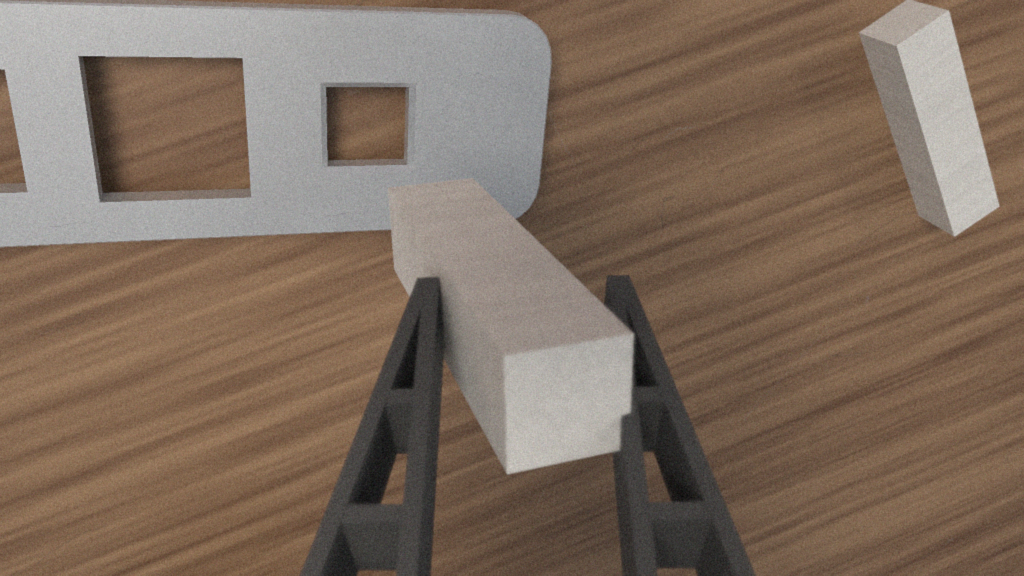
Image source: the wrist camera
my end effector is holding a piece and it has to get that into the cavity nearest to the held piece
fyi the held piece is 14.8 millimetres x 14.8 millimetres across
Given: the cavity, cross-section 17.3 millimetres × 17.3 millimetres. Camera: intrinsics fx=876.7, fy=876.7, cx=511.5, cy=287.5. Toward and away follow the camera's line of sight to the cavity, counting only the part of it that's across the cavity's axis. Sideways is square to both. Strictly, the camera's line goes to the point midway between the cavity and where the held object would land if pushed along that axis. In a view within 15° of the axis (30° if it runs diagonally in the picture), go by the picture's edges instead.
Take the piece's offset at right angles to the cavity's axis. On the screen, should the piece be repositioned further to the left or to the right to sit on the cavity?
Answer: It should be repositioned further to the left.

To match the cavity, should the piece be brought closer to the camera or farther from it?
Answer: Closer

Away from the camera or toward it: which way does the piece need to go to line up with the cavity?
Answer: toward

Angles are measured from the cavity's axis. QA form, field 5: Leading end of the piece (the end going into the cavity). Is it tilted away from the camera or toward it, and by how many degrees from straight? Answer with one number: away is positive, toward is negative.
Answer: 4.1°

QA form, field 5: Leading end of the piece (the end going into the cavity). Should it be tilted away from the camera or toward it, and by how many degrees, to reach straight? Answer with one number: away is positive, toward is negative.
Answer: -4.1°

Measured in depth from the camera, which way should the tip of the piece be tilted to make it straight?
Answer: Toward the camera

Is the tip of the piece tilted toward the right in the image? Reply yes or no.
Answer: no

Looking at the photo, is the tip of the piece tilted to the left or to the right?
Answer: To the left.

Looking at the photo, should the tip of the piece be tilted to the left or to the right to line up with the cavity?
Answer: To the right.

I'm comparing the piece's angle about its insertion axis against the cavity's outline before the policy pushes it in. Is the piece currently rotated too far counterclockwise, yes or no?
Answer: Yes.

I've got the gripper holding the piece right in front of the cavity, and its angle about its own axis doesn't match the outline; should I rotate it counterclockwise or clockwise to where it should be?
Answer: Rotate it 4.3° clockwise.
